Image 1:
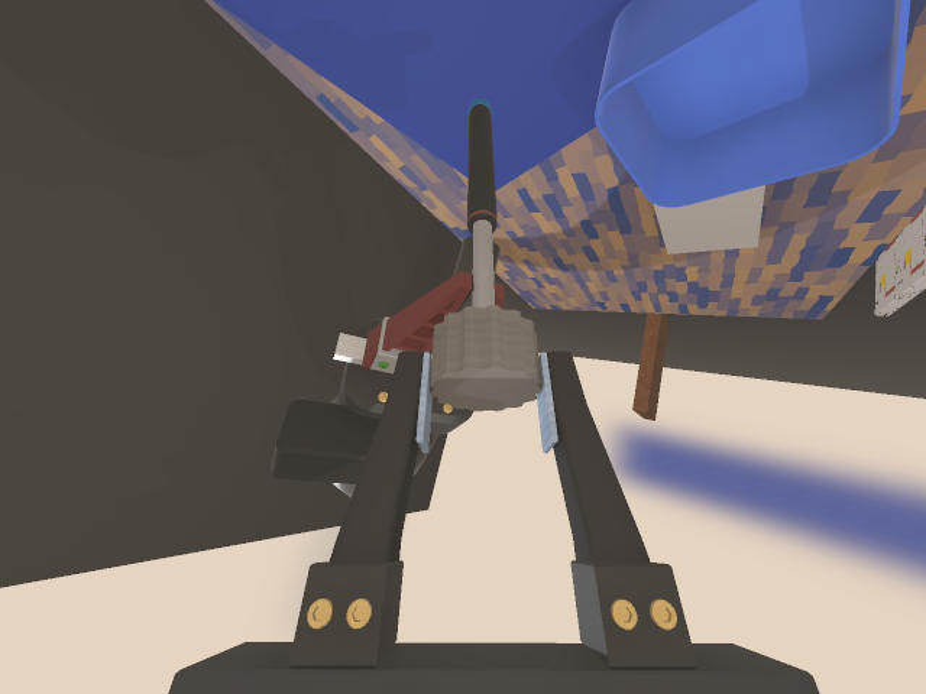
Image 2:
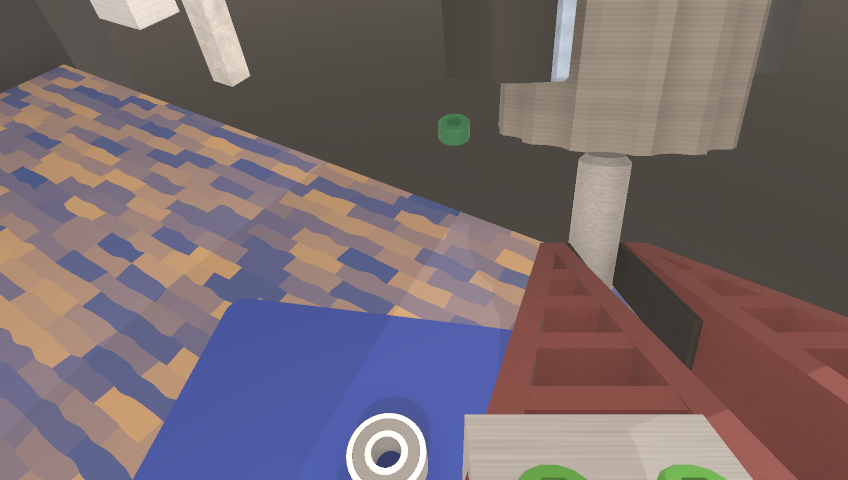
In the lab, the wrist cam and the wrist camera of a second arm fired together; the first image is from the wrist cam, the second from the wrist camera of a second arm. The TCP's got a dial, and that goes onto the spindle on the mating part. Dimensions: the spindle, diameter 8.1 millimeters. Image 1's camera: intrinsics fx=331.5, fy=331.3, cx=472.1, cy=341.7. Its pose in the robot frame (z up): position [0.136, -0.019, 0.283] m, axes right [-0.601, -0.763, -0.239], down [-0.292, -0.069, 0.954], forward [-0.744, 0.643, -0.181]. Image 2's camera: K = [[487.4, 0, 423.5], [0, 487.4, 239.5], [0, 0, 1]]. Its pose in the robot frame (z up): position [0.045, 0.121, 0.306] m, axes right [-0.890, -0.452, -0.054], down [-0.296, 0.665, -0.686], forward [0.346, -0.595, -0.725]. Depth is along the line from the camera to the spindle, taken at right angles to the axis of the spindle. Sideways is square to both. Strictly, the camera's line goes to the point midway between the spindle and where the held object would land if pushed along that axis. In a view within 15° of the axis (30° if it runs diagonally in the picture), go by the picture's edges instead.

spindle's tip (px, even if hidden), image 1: (484, 327)
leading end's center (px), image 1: (484, 336)
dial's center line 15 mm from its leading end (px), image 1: (485, 376)
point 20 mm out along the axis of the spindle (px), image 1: (485, 380)
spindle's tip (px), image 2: (606, 154)
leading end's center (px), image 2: (609, 132)
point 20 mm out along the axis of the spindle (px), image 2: (625, 17)
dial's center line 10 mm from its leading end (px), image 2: (619, 64)
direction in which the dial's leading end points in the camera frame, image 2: [0.00, 0.93, 0.38]
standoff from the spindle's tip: 3.5 mm
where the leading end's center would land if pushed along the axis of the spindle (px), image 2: (606, 154)
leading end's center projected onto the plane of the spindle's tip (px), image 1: (484, 328)
